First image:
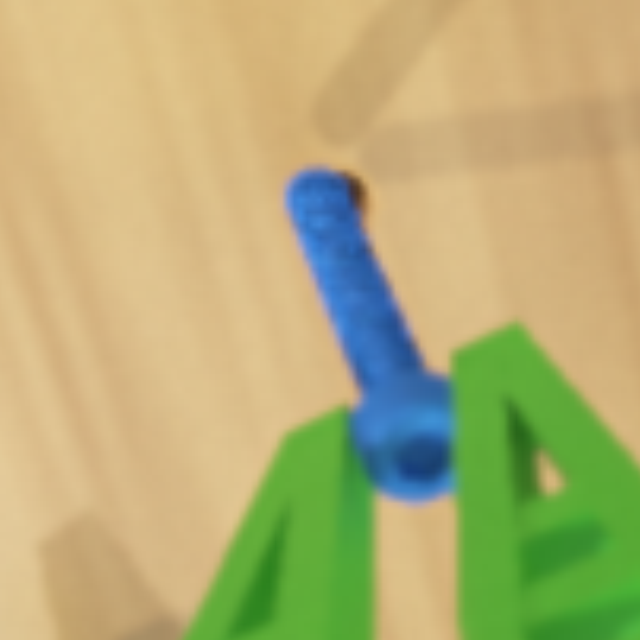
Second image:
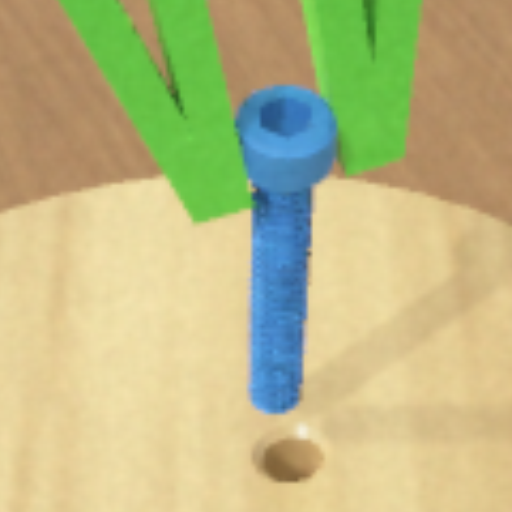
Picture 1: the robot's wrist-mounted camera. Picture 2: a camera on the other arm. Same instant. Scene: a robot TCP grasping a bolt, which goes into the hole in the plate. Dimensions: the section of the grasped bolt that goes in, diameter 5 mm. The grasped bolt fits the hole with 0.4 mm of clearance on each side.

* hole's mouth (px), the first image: (335, 207)
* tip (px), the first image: (314, 193)
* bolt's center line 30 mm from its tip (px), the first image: (403, 404)
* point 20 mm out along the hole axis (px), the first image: (346, 302)
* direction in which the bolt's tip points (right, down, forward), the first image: [-0.23, -0.54, 0.81]
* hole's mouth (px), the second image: (291, 453)
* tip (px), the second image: (274, 394)
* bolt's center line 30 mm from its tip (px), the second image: (284, 172)
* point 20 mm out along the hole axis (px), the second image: (269, 290)
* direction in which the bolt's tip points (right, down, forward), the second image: [-0.06, 0.57, 0.82]
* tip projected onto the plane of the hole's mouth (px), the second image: (279, 430)
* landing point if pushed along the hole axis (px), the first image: (312, 174)

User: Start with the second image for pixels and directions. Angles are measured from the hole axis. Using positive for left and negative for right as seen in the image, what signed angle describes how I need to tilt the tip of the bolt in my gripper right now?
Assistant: -6°

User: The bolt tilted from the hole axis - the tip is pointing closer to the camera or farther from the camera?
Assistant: farther

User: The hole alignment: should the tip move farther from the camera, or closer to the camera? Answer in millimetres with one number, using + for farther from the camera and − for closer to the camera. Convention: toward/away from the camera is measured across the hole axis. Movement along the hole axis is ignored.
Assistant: -3

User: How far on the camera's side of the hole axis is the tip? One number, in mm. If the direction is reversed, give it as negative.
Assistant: -3

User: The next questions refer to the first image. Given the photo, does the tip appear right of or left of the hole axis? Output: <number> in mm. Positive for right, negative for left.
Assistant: -1

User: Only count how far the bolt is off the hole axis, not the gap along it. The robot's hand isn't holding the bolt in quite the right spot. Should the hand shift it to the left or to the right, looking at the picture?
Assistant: It should shift it to the right.
